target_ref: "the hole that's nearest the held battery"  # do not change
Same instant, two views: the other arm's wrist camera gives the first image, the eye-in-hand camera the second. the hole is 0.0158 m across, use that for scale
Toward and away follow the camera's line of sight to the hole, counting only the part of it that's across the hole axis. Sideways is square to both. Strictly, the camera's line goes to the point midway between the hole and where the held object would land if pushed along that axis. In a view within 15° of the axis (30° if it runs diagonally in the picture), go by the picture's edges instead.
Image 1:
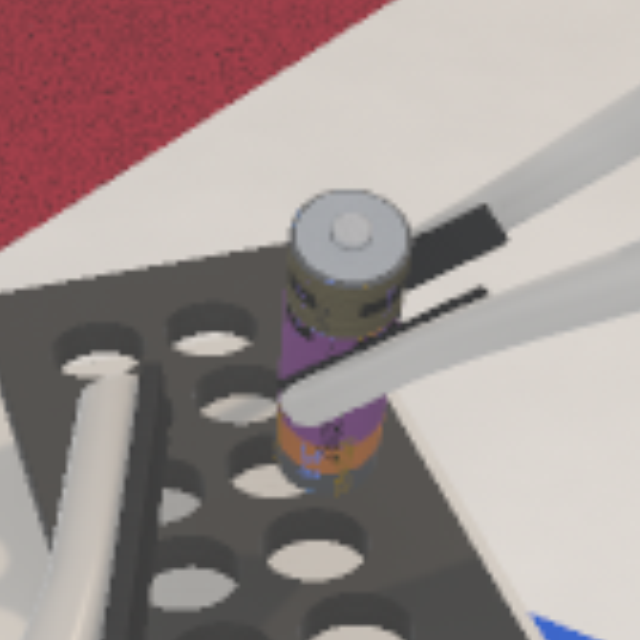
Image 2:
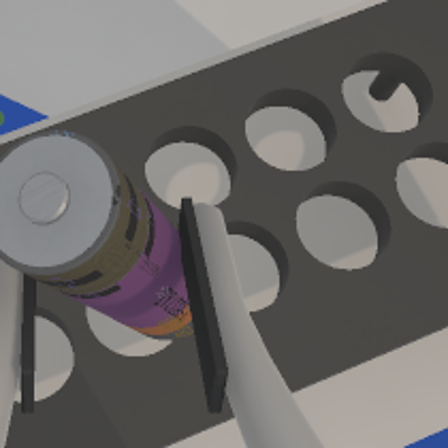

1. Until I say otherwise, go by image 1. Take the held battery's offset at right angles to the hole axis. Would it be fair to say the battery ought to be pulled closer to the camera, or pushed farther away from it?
pulled
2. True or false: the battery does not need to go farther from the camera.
True
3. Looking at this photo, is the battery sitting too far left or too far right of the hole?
It's sitting too far right.
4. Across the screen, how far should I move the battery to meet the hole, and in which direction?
1.7 mm to the left
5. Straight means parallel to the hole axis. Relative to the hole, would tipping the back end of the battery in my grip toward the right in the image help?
No
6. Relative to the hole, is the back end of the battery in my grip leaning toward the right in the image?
Yes
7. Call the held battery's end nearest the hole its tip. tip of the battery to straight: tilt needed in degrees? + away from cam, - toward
-21°
